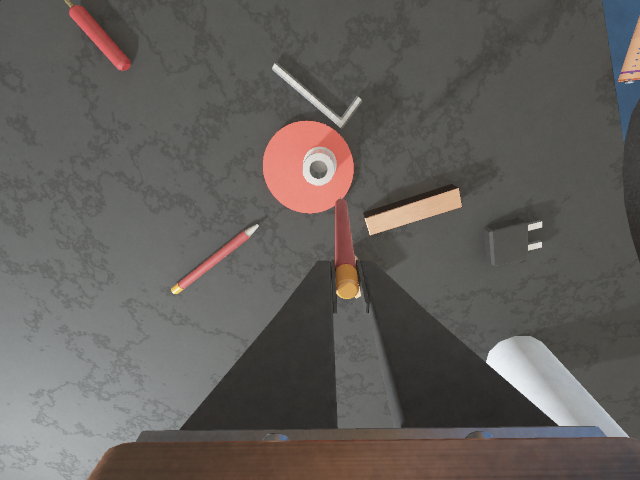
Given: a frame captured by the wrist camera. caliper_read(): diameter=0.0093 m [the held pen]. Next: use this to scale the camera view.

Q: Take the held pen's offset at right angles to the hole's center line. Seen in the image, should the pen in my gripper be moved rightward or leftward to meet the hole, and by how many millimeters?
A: Leftward, 18.1 mm
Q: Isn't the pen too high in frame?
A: No
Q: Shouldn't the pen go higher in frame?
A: Yes
